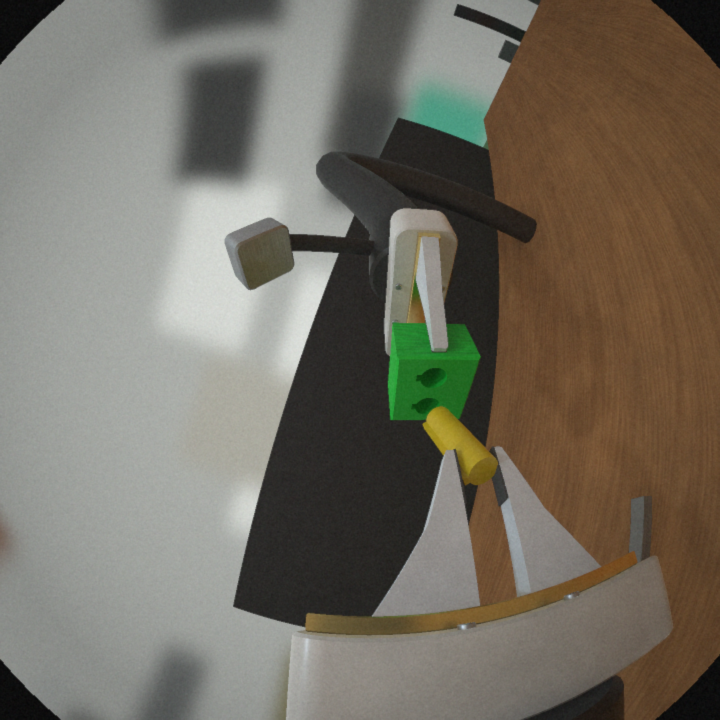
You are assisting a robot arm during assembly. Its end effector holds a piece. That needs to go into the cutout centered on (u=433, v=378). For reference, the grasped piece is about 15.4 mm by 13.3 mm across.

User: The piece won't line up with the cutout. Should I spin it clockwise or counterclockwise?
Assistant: Spin it 23.2° clockwise.

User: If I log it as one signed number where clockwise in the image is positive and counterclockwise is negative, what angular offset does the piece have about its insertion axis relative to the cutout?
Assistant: -23.2°

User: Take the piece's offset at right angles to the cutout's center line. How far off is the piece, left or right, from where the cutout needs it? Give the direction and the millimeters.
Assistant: 2 mm left

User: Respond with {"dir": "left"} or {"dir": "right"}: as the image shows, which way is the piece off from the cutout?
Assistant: {"dir": "left"}

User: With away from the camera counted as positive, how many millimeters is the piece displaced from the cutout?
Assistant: 12 mm

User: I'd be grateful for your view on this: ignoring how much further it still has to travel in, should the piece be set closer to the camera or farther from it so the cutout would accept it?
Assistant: closer

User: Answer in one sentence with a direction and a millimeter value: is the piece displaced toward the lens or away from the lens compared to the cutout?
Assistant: It is displaced 12 mm away from the lens.

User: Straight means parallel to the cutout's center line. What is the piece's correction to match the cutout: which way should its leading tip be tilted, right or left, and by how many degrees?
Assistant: Right, 16.8 degrees

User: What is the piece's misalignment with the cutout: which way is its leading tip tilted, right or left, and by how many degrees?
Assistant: Left, 16.8 degrees

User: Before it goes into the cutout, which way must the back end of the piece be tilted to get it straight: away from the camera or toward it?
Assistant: The back end must be tilted 18.7° away from the camera.
